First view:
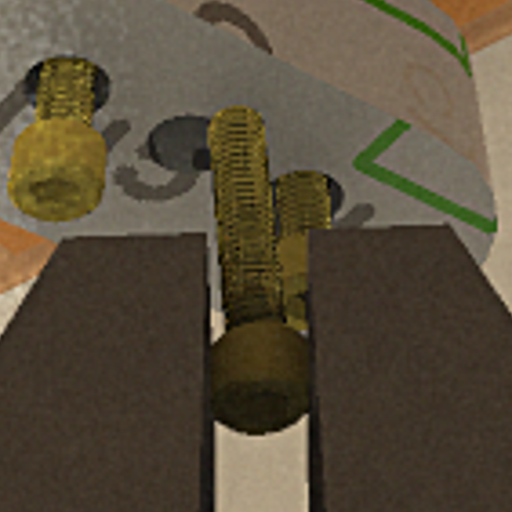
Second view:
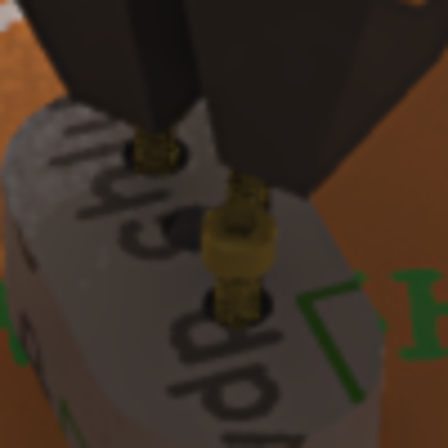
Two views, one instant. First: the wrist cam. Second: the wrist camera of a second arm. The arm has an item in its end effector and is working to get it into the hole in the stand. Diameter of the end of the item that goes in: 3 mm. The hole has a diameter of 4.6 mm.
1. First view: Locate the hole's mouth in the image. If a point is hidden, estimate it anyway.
(189, 144)

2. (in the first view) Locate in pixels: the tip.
(235, 123)

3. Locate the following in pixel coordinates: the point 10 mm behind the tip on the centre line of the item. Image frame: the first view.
(251, 281)

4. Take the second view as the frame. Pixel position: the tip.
(245, 220)

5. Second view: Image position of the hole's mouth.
(195, 228)

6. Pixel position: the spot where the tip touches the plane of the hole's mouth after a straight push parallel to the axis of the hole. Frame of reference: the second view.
(245, 225)

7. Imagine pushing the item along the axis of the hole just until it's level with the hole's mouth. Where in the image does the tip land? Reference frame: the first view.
(235, 117)

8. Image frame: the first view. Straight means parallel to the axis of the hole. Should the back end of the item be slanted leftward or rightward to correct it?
It should be slanted leftward.

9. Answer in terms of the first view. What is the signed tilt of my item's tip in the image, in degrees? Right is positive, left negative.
-4°

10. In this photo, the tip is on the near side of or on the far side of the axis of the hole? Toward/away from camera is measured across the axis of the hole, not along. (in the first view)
Near side

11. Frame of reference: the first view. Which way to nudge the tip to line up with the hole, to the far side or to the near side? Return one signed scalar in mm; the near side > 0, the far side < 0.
-2.1
